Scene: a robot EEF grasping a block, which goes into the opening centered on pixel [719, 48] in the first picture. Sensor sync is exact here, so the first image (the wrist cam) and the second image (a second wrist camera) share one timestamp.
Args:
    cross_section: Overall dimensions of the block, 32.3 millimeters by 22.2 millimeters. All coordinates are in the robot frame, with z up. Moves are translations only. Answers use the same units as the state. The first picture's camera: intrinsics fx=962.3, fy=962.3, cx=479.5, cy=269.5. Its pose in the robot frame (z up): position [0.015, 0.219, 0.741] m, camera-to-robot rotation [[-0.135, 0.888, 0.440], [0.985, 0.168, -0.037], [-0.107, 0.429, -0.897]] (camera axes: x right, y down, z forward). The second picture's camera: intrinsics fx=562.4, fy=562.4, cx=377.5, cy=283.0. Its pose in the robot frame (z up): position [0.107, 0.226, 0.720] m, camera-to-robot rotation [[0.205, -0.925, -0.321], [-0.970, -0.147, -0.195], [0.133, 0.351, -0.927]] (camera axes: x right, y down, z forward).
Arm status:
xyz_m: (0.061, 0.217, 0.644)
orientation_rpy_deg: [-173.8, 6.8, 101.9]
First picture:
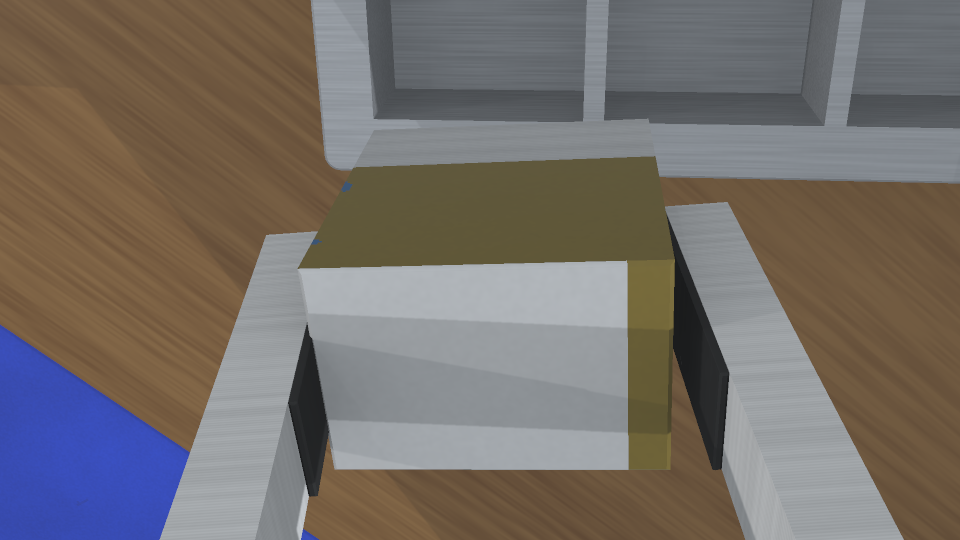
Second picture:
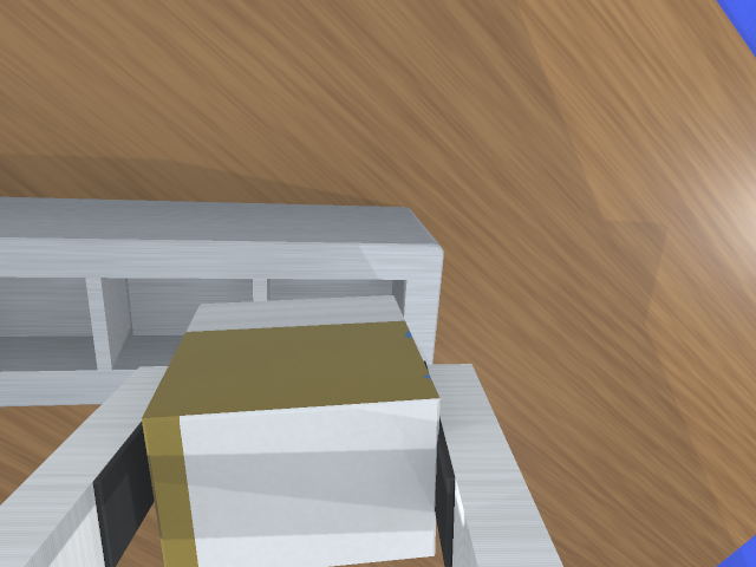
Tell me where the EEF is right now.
(0.061, 0.217, 0.644)
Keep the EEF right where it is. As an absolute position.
(0.061, 0.217, 0.644)
